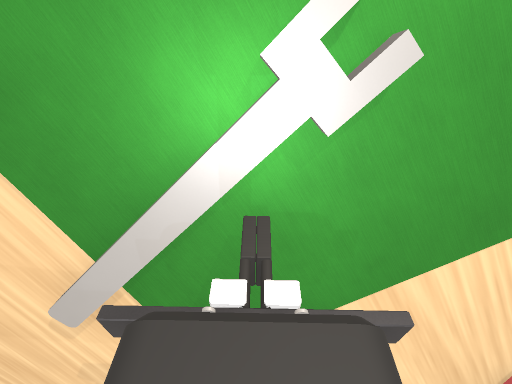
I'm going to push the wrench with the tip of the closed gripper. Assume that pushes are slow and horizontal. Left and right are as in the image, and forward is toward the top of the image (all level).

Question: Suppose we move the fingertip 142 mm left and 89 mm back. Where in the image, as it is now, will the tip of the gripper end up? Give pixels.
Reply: [57, 335]

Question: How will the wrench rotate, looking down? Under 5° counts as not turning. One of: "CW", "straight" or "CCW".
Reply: straight
